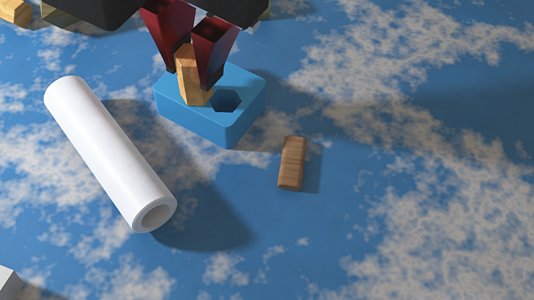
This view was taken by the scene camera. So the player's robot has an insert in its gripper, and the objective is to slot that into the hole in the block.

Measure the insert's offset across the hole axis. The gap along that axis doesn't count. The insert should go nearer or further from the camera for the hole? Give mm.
Nearer, 6.8 mm.
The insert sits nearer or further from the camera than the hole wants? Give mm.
Further, 6.8 mm.
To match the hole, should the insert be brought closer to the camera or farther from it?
Closer
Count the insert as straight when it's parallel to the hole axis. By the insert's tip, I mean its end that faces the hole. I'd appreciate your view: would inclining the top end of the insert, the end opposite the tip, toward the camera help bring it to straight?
No
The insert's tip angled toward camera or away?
away
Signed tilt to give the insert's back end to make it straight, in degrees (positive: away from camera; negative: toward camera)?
+3°
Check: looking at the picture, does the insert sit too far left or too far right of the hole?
Too far left
